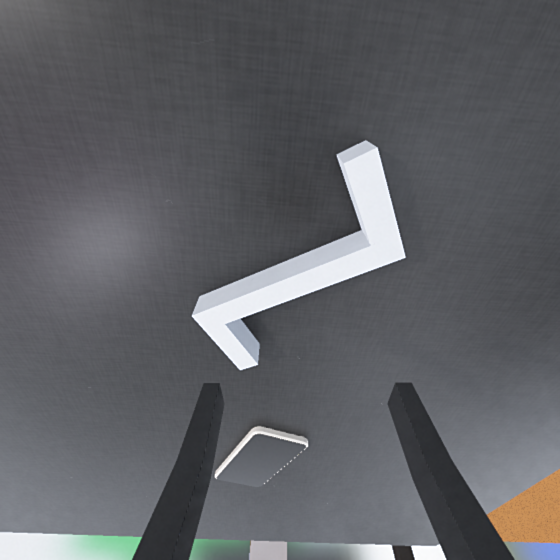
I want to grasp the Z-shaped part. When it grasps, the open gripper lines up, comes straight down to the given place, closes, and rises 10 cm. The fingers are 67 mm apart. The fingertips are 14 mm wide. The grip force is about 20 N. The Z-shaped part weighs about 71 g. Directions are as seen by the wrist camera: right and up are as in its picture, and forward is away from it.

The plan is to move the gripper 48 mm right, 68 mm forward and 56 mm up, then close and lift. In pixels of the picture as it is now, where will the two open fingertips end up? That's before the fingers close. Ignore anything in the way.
(318, 263) and (422, 262)

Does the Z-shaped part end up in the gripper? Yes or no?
No
